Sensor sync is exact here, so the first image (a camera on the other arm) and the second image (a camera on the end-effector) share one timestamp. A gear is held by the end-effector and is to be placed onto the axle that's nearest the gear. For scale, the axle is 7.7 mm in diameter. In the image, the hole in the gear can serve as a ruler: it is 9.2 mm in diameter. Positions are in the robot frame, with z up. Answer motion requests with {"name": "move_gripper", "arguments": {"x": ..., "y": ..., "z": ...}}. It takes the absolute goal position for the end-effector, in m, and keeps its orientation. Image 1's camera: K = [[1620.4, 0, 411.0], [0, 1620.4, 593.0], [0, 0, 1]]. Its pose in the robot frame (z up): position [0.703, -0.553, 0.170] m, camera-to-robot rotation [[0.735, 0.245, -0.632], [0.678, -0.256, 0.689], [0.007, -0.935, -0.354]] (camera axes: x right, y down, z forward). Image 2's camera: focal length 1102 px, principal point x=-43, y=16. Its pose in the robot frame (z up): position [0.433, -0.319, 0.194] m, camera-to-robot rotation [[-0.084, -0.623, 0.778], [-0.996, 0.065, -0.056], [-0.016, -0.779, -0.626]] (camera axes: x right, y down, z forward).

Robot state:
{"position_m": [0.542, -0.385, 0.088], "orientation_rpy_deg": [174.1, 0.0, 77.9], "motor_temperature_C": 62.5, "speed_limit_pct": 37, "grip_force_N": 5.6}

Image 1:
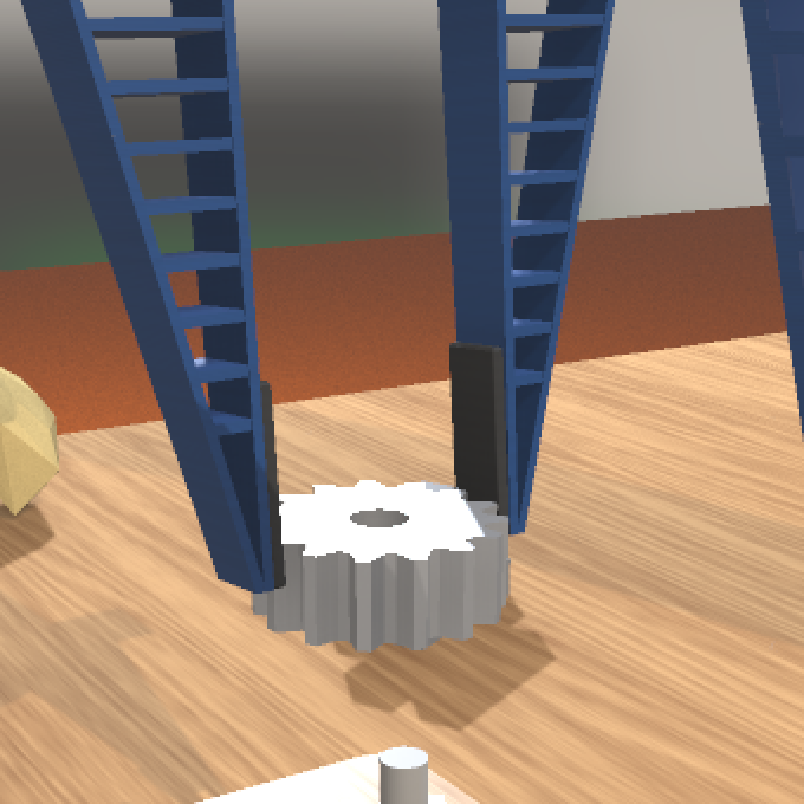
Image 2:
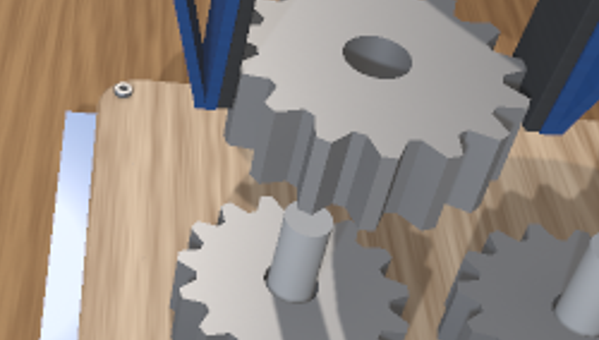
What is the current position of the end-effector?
[0.542, -0.385, 0.088]
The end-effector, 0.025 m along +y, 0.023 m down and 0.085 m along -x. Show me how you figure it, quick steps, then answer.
Now at [0.542, -0.385, 0.088]
Move by [-0.085, 0.025, -0.023]
x: 0.542 - 0.085 = 0.457
y: -0.385 + 0.025 = -0.360
z: 0.088 - 0.023 = 0.065
Final answer: {"name": "move_gripper", "arguments": {"x": 0.457, "y": -0.360, "z": 0.065}}
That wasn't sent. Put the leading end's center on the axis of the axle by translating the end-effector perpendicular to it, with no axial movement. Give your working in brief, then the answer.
Now at [0.542, -0.385, 0.088]
Move by [0.005, 0.001, 0.000]
x: 0.542 + 0.005 = 0.547
y: -0.385 + 0.001 = -0.384
z: 0.088 + 0.000 = 0.088
Final answer: {"name": "move_gripper", "arguments": {"x": 0.547, "y": -0.384, "z": 0.088}}
